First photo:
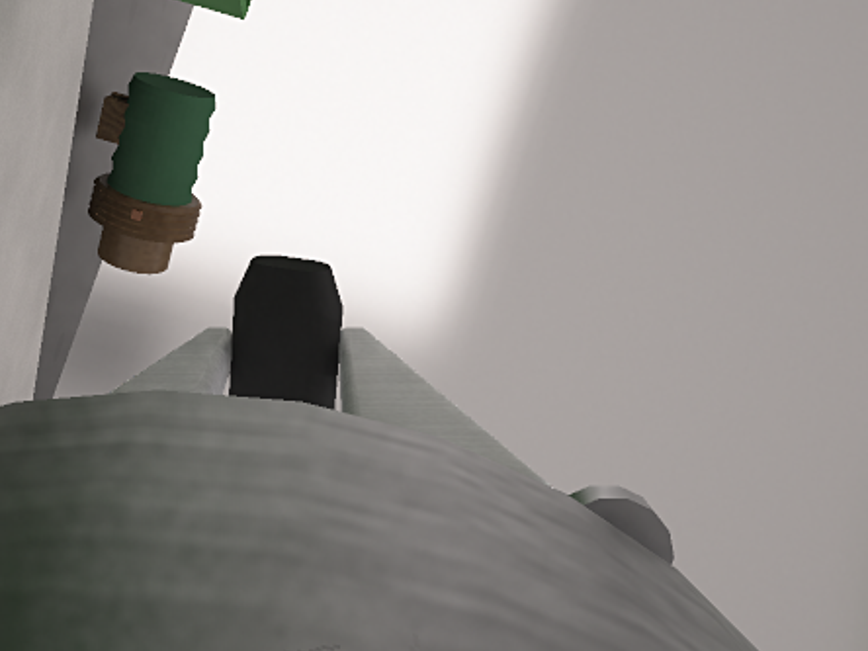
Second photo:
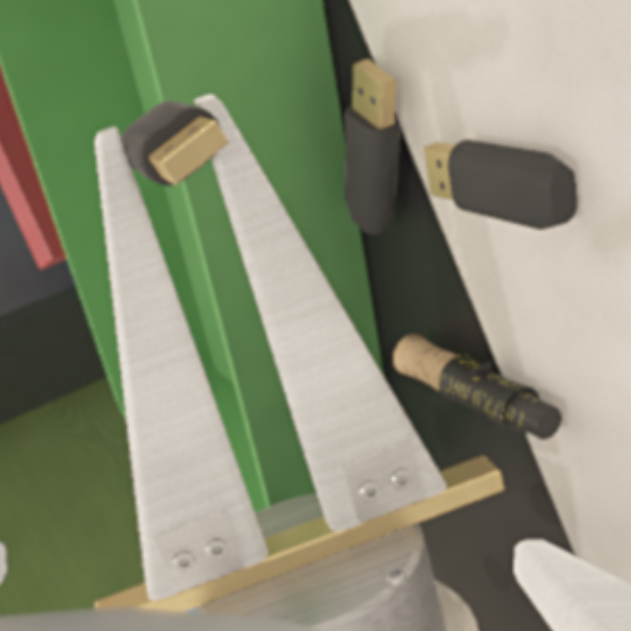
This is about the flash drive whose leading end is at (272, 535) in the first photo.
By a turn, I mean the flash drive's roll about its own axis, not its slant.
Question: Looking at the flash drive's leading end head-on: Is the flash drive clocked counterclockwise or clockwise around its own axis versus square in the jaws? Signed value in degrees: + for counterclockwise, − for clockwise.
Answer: +18
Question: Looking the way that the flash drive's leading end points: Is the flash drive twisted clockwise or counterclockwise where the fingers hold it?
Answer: Clockwise
